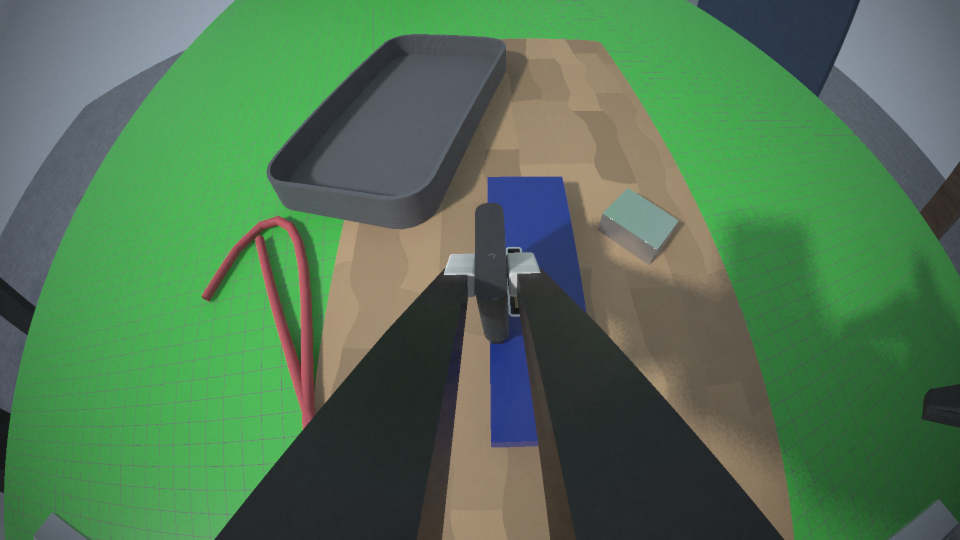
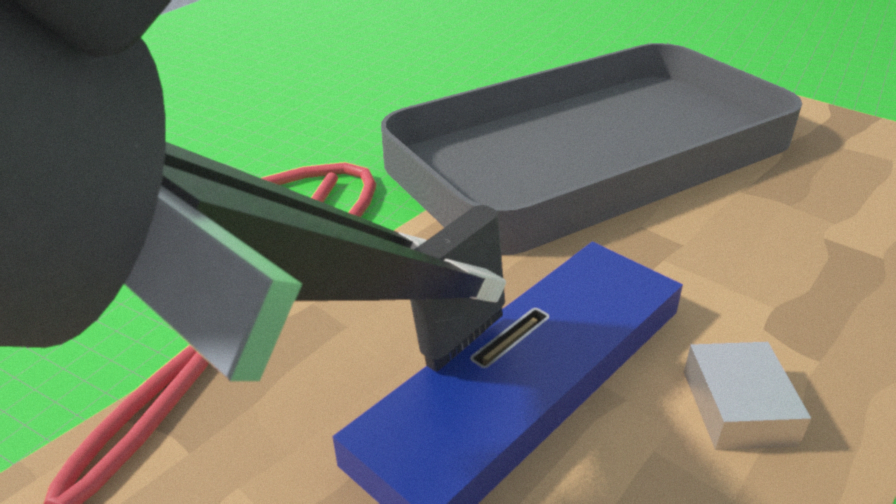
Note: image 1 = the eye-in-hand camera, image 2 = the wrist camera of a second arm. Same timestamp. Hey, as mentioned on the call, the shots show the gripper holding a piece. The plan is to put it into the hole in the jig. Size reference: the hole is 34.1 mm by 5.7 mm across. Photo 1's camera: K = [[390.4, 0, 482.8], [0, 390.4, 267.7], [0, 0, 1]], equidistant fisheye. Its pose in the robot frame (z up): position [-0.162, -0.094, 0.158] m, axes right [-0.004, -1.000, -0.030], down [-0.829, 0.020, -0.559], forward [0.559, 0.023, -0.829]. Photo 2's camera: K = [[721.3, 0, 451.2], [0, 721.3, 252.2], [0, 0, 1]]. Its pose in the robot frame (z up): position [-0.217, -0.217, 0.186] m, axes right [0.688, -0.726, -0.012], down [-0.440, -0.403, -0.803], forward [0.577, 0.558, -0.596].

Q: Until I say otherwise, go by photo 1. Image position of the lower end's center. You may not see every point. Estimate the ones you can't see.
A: (496, 305)
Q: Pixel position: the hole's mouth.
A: (515, 279)
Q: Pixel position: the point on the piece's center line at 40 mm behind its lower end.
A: (490, 255)
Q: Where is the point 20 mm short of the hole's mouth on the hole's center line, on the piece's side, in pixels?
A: (517, 252)
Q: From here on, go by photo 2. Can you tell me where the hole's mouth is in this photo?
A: (511, 336)
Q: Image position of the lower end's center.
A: (465, 339)
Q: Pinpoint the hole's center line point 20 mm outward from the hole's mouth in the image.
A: (513, 291)
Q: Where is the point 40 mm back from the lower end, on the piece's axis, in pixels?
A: (453, 246)
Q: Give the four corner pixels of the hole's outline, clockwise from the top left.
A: (471, 358), (535, 308), (547, 316), (484, 366)
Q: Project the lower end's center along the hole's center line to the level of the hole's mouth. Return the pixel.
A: (465, 345)
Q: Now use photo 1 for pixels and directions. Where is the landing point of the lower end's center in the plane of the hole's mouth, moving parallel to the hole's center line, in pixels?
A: (496, 308)
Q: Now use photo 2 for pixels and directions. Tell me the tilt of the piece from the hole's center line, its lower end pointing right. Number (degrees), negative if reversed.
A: 5
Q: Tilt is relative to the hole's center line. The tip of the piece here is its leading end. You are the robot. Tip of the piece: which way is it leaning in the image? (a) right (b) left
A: a
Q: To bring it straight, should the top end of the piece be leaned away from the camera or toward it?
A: Lean it 2 degrees away from the camera.
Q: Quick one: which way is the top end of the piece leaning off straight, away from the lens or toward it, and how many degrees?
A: Toward the lens, 2°
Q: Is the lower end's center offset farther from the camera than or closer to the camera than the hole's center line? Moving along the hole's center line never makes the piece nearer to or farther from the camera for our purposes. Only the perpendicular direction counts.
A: closer
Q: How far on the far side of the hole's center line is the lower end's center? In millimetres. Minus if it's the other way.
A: -5
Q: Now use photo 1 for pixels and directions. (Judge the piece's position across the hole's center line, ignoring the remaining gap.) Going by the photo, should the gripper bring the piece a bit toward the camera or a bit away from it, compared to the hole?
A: A bit away from the camera, 14 mm.
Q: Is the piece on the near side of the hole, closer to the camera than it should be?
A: Yes
